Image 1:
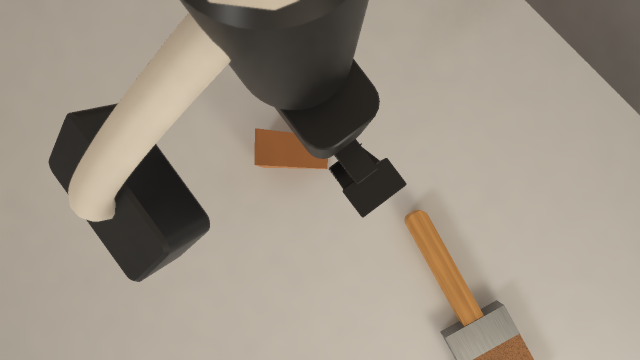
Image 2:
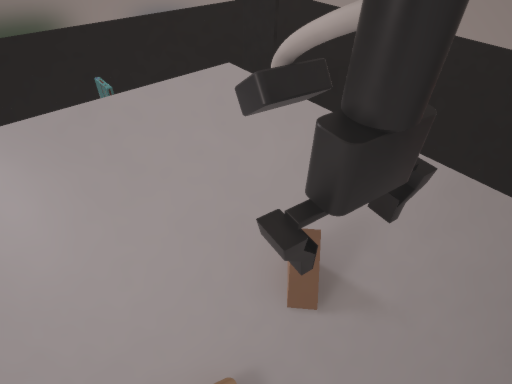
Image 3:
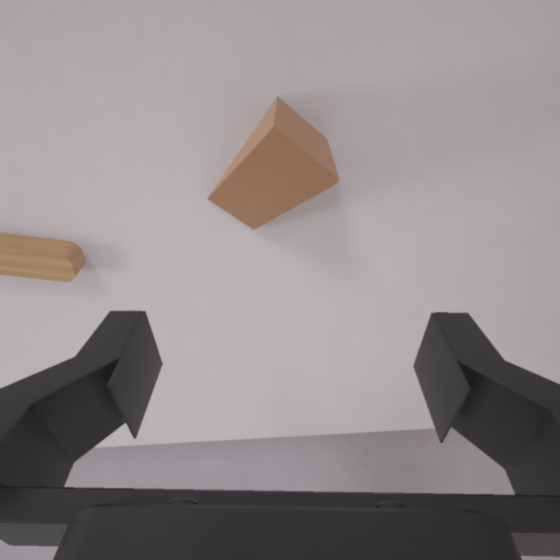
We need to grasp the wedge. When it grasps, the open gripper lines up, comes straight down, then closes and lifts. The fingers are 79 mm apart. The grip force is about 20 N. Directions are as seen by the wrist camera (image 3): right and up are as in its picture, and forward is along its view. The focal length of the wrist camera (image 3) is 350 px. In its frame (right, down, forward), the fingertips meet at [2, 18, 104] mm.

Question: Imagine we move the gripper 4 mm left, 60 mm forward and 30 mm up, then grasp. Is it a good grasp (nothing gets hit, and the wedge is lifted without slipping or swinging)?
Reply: No

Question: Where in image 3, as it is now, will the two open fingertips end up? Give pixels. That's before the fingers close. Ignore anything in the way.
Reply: [192, 254] and [361, 255]
